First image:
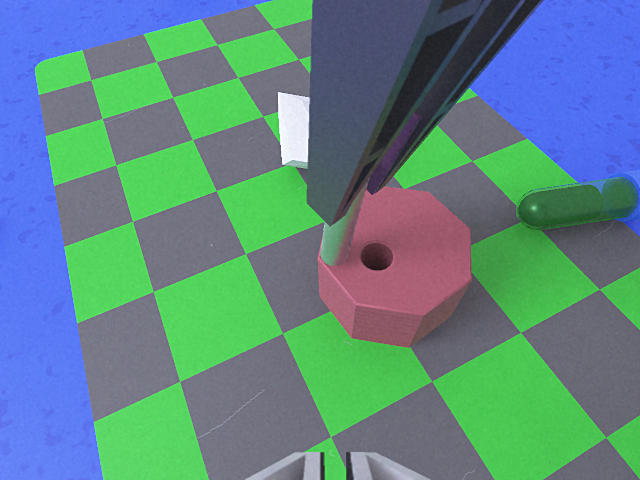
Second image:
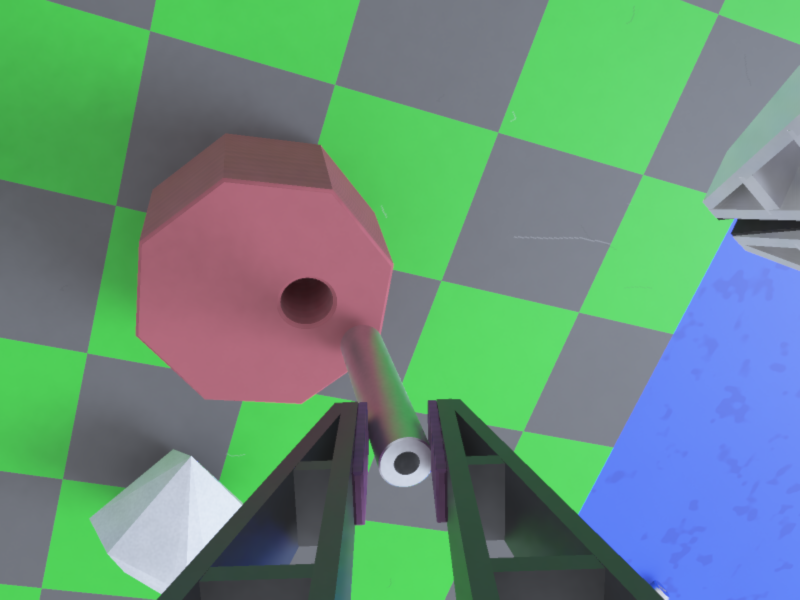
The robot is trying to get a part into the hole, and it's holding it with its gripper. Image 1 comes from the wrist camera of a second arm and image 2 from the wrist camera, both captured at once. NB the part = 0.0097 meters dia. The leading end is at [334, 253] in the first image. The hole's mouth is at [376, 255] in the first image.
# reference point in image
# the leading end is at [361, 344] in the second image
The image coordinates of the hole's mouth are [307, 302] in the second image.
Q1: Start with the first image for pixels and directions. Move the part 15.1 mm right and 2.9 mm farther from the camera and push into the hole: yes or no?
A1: No. Tilt the part's back end 5.4° left and 6.1° farther from the camera, pivoting on its leading end. Then make that move, and guide it straight in.
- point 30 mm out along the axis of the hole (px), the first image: [386, 201]
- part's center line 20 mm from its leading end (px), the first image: [339, 225]
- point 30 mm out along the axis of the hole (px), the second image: [318, 377]
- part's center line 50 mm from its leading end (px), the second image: [404, 458]
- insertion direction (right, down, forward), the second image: [-0.17, -0.47, 0.87]
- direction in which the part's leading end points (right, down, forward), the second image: [-0.19, -0.34, 0.92]
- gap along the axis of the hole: 2.9 mm
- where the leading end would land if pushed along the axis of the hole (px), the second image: [360, 338]
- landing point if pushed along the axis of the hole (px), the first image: [334, 257]
